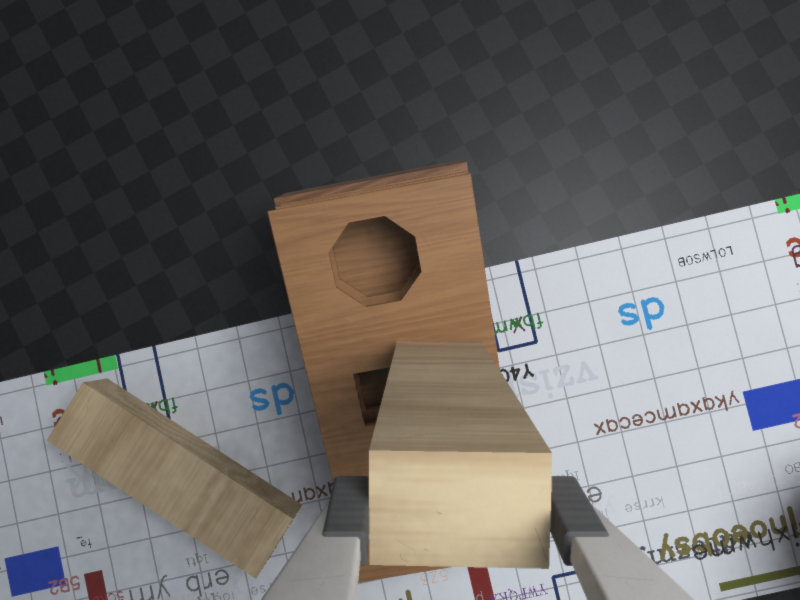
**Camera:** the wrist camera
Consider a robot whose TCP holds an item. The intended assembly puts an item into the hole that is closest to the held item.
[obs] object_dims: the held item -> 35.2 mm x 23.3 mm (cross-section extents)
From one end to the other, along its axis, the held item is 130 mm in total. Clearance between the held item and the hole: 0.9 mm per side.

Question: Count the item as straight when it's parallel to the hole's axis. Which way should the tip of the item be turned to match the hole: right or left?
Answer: Left
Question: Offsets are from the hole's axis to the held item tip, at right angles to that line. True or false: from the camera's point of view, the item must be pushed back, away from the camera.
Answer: True
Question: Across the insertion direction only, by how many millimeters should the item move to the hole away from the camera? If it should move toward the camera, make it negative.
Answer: +10 mm
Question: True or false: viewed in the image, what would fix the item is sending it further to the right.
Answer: False
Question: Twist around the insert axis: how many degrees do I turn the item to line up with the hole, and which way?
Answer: 10.4°, counterclockwise
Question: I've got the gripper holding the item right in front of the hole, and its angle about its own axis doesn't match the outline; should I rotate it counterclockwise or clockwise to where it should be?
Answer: Rotate it 10.4° counterclockwise.
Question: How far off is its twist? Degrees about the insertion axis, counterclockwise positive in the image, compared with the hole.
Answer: -10.4
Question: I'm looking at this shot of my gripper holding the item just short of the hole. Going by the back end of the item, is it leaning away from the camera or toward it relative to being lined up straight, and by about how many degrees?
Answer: Toward the camera, 9.9°
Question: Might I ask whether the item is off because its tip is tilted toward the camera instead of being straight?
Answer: No
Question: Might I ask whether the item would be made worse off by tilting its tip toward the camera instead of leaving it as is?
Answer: No
